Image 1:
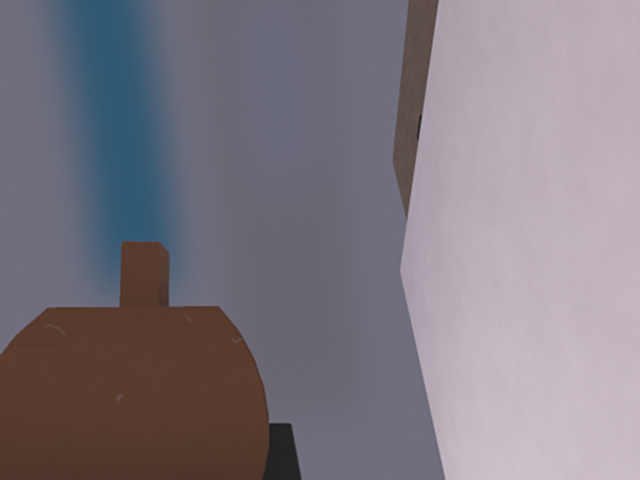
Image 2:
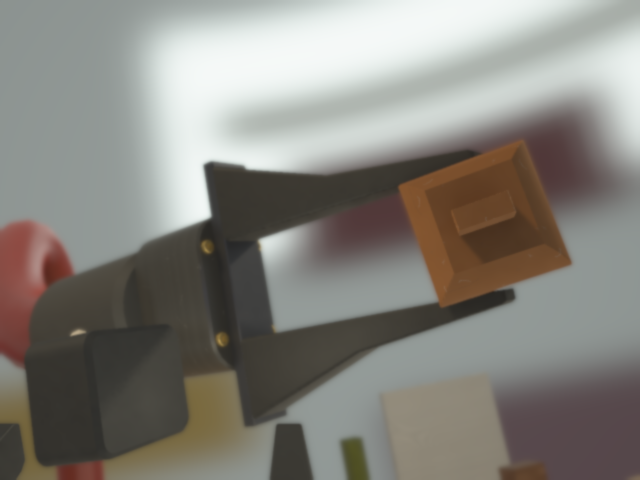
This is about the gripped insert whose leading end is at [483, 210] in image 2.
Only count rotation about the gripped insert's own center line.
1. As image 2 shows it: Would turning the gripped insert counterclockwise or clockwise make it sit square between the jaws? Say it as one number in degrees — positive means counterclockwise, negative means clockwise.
-8

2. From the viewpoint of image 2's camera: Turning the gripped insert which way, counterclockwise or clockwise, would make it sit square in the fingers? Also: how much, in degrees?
Clockwise, 8°

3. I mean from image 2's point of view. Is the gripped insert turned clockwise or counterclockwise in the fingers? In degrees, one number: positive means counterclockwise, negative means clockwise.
8
